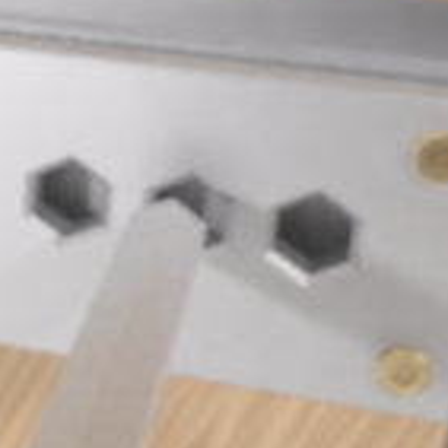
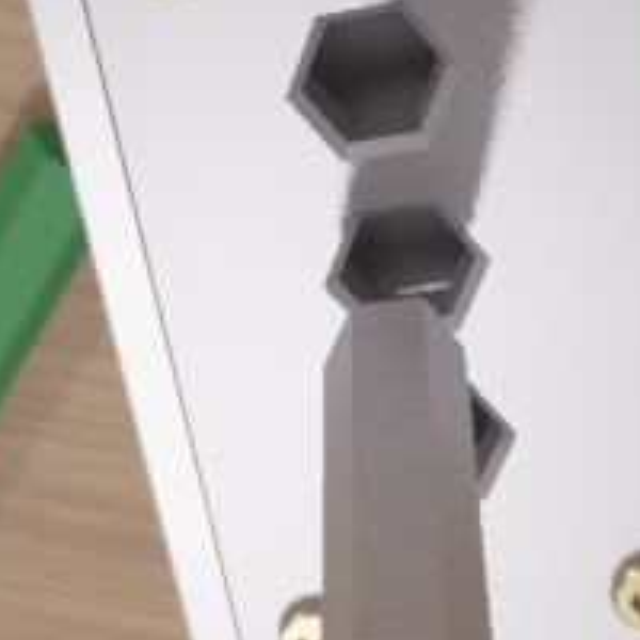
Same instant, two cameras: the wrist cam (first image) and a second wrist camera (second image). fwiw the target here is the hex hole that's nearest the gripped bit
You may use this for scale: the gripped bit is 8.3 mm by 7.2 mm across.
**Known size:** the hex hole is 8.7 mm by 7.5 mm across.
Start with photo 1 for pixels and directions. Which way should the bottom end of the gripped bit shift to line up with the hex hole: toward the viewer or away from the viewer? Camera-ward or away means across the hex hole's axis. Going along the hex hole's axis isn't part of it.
away
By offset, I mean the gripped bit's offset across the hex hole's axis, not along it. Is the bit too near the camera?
Yes
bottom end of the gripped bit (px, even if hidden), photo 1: [166, 235]
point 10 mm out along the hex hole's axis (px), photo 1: [174, 255]
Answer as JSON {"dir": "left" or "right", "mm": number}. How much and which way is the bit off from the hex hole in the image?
{"dir": "left", "mm": 1.3}
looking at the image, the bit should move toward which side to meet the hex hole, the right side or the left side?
the right side
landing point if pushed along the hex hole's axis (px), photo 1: [176, 209]
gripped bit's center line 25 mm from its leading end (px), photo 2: [403, 585]
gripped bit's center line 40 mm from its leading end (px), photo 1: [94, 430]
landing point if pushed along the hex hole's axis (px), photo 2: [393, 292]
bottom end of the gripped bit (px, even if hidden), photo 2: [394, 351]
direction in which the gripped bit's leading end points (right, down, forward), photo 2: [0.04, -0.57, 0.82]
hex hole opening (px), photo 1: [187, 220]
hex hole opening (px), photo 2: [406, 273]
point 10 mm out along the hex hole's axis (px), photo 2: [407, 349]
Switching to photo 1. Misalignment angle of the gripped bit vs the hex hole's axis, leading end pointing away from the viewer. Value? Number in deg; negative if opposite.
-1
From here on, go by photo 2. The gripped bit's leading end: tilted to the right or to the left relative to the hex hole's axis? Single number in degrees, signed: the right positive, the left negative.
-1
